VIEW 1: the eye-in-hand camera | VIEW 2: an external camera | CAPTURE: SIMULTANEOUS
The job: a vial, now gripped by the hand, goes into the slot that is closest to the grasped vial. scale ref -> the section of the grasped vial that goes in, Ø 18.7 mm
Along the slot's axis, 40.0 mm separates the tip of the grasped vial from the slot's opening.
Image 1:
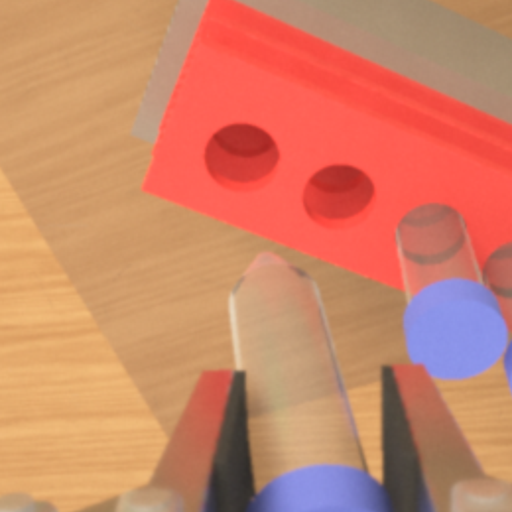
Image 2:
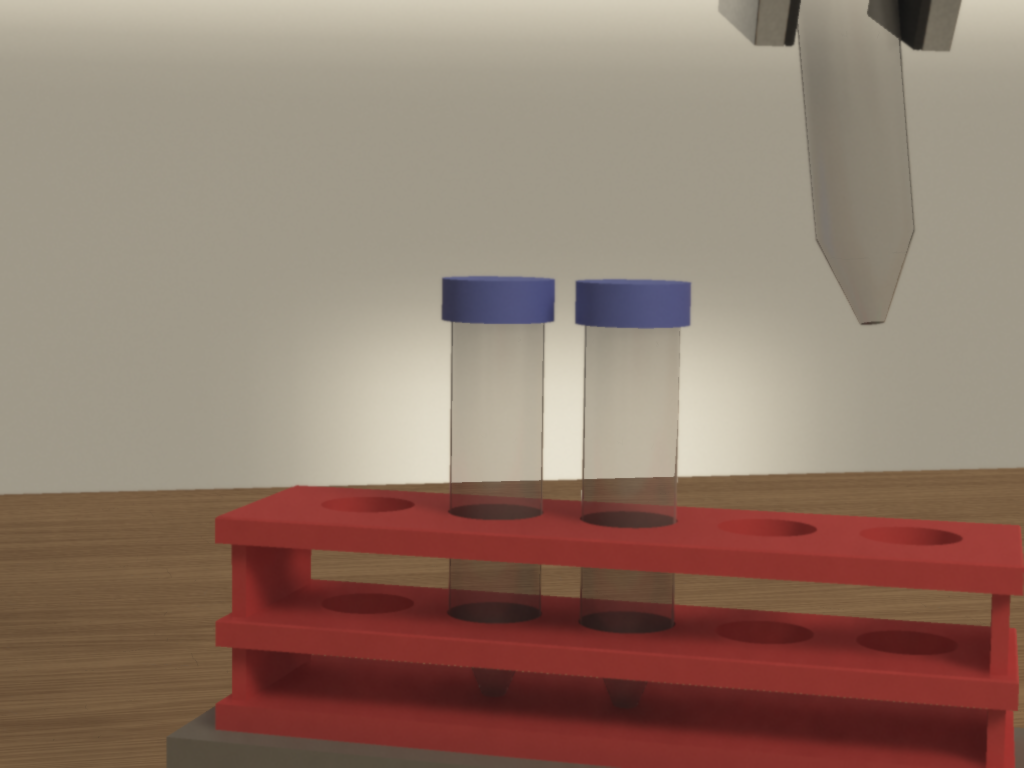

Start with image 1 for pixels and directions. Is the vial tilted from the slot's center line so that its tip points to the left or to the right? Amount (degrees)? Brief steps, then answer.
Tip at (266, 261)
50 mm back along its center line: (295, 407)
If it were straight, that would be at (259, 413)
The difference has a component of 35.5 px to the right
At about 5.74 px/mm, that's 35.5 / 5.74 = 6.2 mm
Its rear end leans asin(6.2 / 50) = 7° that way, so its tip points to the left
So: 7° left

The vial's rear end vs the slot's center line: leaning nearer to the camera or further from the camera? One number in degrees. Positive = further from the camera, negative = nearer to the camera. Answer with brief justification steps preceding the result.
If it were straight, the vial would be seen about 32° from end-on
It's seen about 31° from end-on
Its rear end leans 32 - 31 = 1° nearer to the camera, so its tip points further from the camera
So: -1

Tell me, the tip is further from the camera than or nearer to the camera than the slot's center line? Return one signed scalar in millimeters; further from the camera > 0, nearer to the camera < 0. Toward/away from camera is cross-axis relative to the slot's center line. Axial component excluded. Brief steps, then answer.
Image 1: tip at (266, 261), slot at (242, 158)
Image 2: tip at (872, 323), slot at (910, 535)
Let g be the gap along the axis, d the offset away from image 1's camera, and s the offset to the right in image 1
s ≈ 7.4 mm
In image 1 it looks 21.5 mm out along the axis: 0.44 g + 0.9 d - 0.03 s = 21.5
In image 2 it looks 39.8 mm out along the axis: 0.98 g + 0.17 d - 0.05 s = 39.8
Solving: g = 40.2 mm, d = 4.5 mm
So: 4.5

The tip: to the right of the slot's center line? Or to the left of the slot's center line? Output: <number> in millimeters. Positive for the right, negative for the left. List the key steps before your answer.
Tip at (266, 261), slot at (242, 158)
Gap along the axis ≈ 40.0 mm
Pushed straight in, it lands at (270, 177)
Its miss has a component of 29.2 px to the right
Scale that way ≈ 3.94 px/mm
Offset = 29.2 / 3.94 = 7.4 mm
So: 7.4
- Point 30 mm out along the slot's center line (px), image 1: (236, 217)
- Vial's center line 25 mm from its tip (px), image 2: (861, 191)
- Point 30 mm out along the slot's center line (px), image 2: (916, 378)
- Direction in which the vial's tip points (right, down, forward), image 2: [0.11, 0.98, 0.14]
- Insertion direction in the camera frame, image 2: [-0.01, 0.99, 0.10]
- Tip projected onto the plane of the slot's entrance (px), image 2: (865, 531)

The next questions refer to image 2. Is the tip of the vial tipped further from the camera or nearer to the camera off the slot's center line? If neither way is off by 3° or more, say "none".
Further
